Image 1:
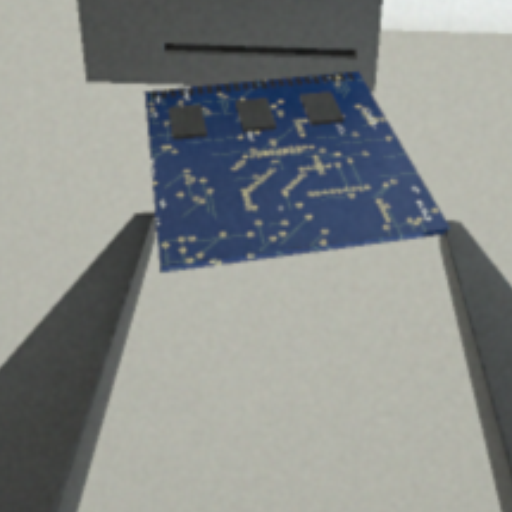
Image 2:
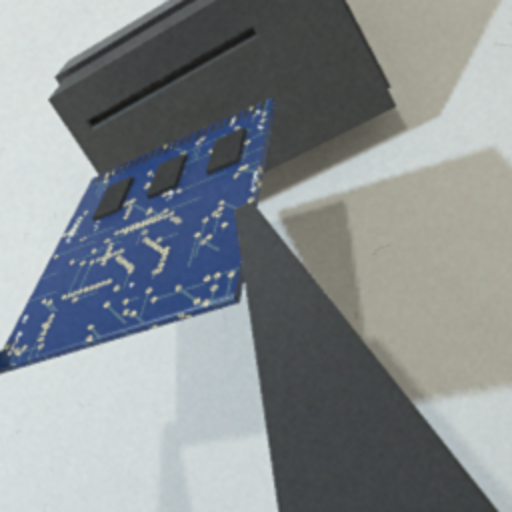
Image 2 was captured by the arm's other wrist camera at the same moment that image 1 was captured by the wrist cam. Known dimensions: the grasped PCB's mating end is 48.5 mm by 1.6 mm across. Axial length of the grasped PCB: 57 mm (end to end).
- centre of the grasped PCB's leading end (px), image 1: [254, 83]
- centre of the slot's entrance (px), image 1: [259, 51]
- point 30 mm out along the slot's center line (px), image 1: [251, 122]
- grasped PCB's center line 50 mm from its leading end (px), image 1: [300, 222]
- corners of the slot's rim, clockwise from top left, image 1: [164, 44], [354, 50], [354, 57], [164, 51]
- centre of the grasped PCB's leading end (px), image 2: [177, 143]
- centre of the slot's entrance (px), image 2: [169, 80]
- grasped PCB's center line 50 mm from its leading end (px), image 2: [115, 307]
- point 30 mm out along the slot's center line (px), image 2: [158, 119]
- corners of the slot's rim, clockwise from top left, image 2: [88, 121], [252, 28], [256, 35], [92, 128]
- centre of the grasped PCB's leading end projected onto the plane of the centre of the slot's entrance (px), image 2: [184, 106]
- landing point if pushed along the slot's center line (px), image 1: [260, 24]
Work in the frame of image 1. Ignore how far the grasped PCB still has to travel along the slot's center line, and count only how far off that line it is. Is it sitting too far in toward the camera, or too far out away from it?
Too far in toward the camera
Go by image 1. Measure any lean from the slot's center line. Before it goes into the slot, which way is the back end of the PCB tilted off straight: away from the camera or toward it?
The back end is tilted 7° toward the camera.
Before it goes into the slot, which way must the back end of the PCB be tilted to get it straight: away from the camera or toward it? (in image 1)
The back end must be tilted 7° away from the camera.
